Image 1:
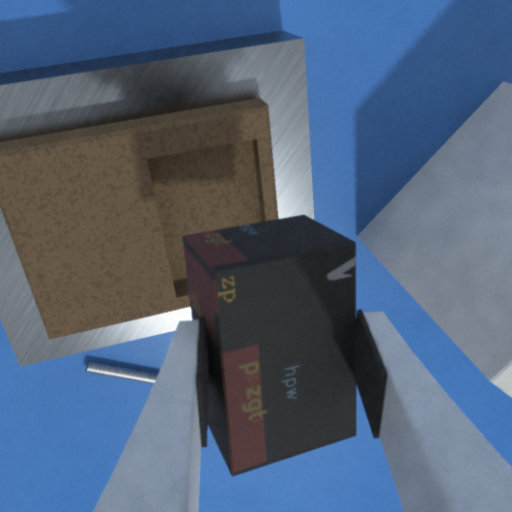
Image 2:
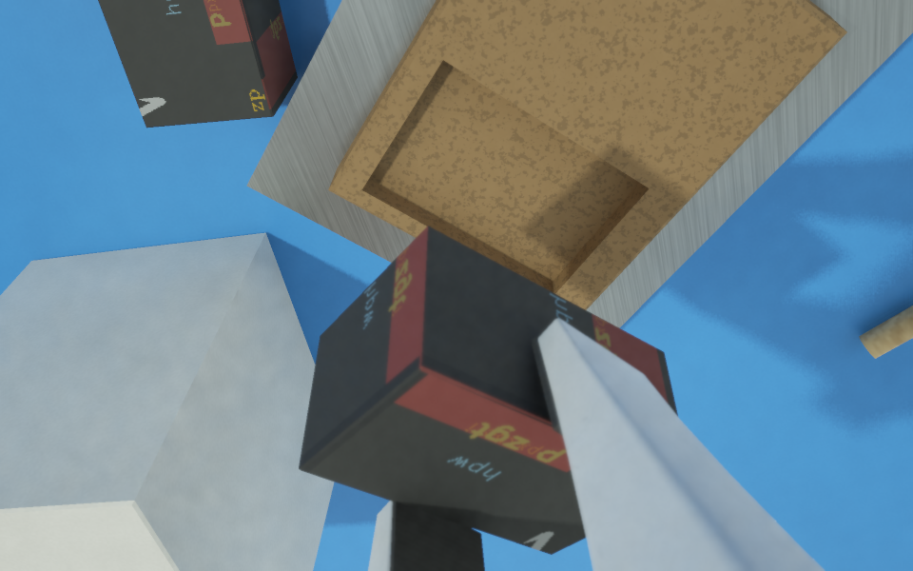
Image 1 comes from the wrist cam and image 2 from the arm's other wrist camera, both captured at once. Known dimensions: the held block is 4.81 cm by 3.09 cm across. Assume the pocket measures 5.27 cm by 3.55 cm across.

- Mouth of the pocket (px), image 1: (214, 222)
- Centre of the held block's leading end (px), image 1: (251, 315)
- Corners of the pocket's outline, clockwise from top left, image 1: (146, 158), (257, 138), (271, 276), (176, 297)
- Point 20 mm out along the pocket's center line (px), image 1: (225, 250)
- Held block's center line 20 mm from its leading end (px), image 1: (283, 352)
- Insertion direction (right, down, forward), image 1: [-0.23, -0.44, 0.87]
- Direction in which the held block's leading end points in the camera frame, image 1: [-0.35, -0.27, 0.90]
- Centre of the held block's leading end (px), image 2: (493, 342)
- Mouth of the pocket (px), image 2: (503, 189)
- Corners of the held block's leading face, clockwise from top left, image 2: (428, 223), (663, 350), (541, 429), (320, 334)
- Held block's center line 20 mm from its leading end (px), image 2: (497, 448)
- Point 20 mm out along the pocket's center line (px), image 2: (502, 238)
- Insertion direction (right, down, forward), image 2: [0.06, -0.59, 0.81]
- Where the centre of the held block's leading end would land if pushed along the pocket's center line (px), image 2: (499, 186)
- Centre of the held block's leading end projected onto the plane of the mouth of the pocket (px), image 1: (214, 225)
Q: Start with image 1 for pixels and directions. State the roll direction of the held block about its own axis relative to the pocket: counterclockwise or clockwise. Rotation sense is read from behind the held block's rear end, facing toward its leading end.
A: Clockwise
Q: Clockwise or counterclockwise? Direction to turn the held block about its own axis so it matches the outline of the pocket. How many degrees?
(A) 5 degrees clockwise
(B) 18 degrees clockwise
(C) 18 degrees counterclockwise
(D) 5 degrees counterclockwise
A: D
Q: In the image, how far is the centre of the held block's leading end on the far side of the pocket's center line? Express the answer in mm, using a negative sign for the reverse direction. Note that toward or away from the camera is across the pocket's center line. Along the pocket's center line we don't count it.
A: 1
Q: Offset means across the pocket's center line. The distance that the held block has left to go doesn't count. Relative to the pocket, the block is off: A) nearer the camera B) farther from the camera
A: B
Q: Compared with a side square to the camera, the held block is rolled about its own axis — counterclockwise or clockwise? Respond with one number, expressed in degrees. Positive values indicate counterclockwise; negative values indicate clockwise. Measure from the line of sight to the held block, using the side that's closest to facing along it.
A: -32
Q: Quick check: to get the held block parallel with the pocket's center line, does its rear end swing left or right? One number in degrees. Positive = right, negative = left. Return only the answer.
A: -10
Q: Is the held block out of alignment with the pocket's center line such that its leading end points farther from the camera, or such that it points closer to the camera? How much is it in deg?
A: Farther, 7 degrees
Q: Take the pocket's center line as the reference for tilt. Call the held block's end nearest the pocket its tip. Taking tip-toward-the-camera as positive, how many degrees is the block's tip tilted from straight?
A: -7 degrees
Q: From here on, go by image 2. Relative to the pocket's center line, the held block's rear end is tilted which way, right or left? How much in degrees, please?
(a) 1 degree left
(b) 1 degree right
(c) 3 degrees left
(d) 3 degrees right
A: d
